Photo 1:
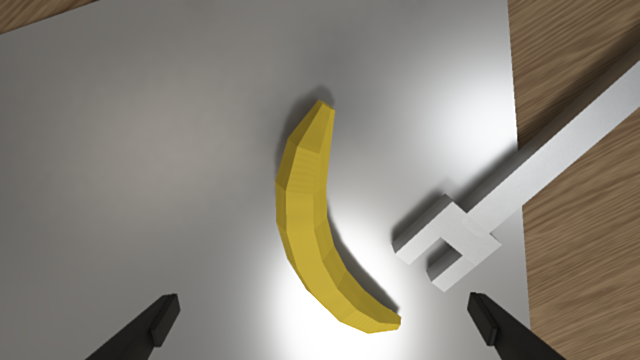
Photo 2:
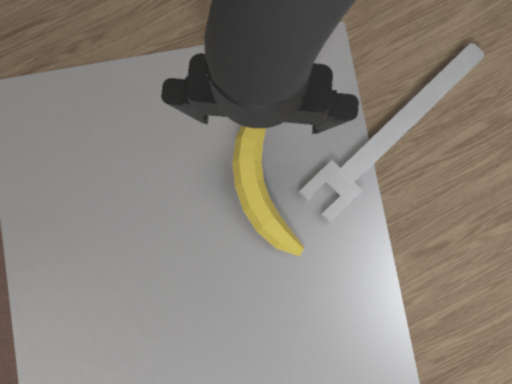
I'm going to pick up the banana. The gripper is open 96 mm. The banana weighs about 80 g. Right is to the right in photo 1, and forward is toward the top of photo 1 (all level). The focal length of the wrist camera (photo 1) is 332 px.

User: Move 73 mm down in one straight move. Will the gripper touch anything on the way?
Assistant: No

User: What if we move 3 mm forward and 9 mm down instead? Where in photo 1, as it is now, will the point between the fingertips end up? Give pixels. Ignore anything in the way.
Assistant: (323, 276)

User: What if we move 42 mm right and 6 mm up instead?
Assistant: (456, 315)

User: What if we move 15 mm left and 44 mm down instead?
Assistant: (290, 233)

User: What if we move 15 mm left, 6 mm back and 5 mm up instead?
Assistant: (277, 326)

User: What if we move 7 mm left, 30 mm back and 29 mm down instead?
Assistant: (308, 307)
